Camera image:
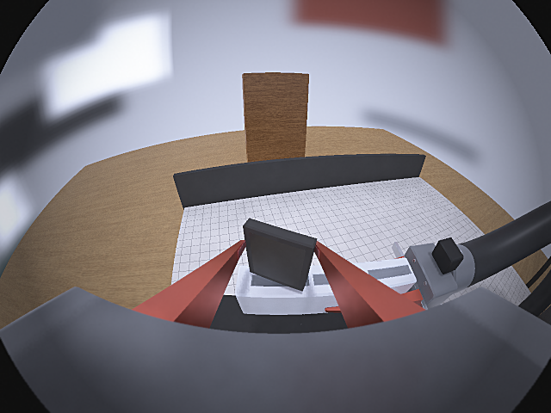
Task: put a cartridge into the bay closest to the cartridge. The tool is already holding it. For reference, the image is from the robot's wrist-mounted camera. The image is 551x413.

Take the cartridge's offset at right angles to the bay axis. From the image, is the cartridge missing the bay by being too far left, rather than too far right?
Yes
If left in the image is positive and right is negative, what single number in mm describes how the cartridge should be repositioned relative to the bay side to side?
-2.5 mm
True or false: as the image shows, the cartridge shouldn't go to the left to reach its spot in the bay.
True
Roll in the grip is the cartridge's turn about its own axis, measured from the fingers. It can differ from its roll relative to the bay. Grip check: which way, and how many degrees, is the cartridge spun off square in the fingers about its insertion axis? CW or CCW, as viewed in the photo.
CW 23°
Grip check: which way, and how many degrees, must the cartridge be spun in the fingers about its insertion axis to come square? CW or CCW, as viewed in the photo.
CCW 23°
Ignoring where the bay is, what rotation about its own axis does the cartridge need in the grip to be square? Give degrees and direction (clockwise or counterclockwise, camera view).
23° counterclockwise
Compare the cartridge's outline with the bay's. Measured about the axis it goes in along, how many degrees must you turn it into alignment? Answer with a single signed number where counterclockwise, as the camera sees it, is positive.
+23 degrees
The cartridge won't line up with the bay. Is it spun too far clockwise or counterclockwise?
It's spun 23° too far clockwise.
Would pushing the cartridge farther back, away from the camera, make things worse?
No
